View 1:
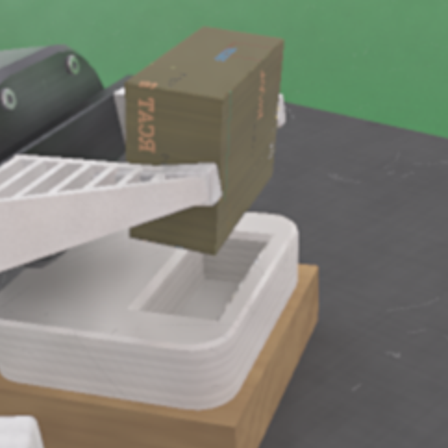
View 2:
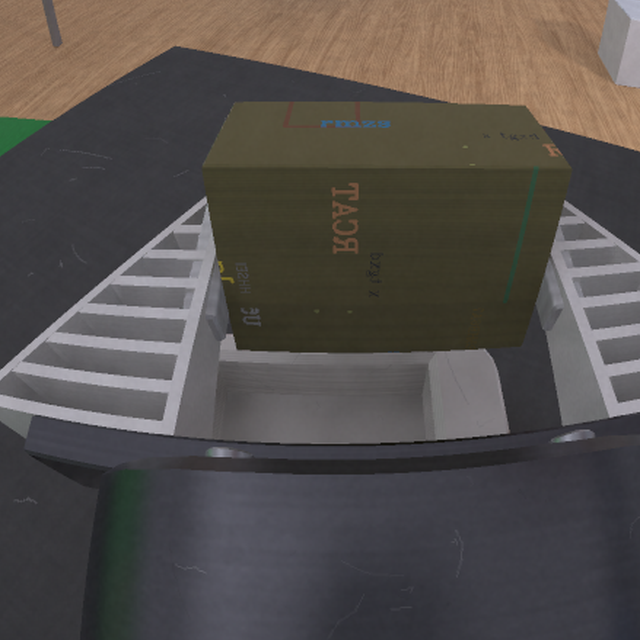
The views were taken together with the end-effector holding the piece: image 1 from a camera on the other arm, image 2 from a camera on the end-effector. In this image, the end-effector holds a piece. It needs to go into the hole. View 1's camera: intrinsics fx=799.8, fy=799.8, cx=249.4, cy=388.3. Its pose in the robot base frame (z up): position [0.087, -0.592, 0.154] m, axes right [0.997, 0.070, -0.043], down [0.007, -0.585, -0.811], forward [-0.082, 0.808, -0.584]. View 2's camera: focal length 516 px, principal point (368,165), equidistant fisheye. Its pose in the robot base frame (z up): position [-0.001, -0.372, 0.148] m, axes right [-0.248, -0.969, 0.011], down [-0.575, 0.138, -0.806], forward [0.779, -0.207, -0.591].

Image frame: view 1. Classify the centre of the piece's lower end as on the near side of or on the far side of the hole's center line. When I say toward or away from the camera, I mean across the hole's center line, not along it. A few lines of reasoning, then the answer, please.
View 1: leading end at (206,204), hole at (206,269)
View 2: leading end at (378,309), hole at (317,402)
Let g be the gap along the axis, d the offset away from view 1's camera, and s the offset to the right in view 1
s ≈ 1.4 mm
In view 1 it looks 17.0 mm out along the axis: 0.89 g + 0.45 d = 17.0
In view 2 it looks 14.1 mm across the axis (right is positive): -0.98 d - 0.21 s = 14.1
Solving: g = 26.5 mm, d = -14.7 mm
Answer: near side

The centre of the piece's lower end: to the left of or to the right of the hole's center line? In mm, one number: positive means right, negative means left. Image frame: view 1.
1.4

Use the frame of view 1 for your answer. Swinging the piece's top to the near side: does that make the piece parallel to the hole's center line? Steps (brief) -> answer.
If it were straight, the piece would be seen about 67° from end-on
It's seen about 64° from end-on
Its top leans 67 - 64 = 3° to the near side, so its leading end points to the far side
Answer: no

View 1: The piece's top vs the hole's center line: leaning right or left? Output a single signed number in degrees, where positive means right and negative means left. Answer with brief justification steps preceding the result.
Leading end at (206,204)
30 mm back along its center line: (210,92)
If it were straight, that would be at (197,90)
The difference has a component of 13.0 px right
At about 4.07 px/mm, that's 13.0 / 4.07 = 3.2 mm
Its top leans asin(3.2 / 30) = 6° that way, so its leading end points left
Answer: 6

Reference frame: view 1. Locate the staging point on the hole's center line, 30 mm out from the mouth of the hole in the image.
(198,173)

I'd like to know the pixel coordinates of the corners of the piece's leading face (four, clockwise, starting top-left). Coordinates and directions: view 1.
(198,162), (272,176), (215,257), (128,238)

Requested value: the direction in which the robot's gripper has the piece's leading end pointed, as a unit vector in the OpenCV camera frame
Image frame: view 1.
[-0.07, 0.78, 0.62]

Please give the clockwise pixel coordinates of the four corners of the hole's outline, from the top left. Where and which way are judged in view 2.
(213,355), (429,359), (438,447), (196,441)

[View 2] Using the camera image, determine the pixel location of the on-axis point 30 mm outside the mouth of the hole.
(306,327)

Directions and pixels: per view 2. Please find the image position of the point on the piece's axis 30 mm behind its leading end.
(385,175)

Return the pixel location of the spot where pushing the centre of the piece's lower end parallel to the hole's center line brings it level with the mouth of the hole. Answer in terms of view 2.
(375,377)

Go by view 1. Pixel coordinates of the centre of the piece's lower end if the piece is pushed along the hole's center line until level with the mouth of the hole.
(213,292)
